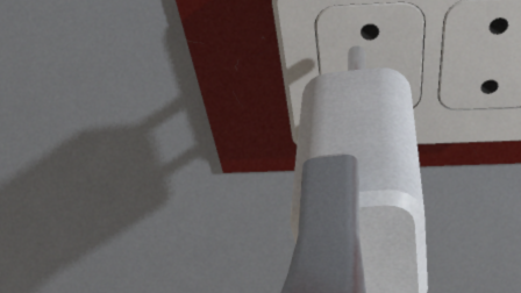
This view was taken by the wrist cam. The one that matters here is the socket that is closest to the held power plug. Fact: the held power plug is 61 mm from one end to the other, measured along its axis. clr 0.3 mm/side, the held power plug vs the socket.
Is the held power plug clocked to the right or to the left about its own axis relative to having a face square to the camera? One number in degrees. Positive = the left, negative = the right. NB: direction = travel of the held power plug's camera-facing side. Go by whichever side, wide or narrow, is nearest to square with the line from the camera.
+5

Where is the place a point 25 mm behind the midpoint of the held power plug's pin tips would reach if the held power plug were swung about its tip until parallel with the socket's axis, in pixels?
(361, 151)

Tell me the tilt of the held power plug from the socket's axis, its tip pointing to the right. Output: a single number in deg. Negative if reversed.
0

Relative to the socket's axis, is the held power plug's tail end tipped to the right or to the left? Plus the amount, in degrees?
0°

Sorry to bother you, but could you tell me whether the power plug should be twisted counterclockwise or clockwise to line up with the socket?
Clockwise

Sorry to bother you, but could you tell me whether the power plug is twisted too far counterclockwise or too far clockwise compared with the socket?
Counterclockwise

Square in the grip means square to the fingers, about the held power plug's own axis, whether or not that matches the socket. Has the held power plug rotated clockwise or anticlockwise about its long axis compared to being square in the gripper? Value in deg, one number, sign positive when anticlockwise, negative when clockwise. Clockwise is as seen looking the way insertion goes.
-3

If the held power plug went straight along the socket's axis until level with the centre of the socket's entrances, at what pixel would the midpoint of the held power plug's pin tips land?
(360, 63)

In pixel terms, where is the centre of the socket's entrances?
(370, 63)

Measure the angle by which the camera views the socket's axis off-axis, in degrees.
35

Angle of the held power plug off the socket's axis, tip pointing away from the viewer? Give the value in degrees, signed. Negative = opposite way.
+4

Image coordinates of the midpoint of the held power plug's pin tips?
(360, 84)

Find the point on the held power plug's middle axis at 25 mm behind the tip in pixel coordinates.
(361, 145)
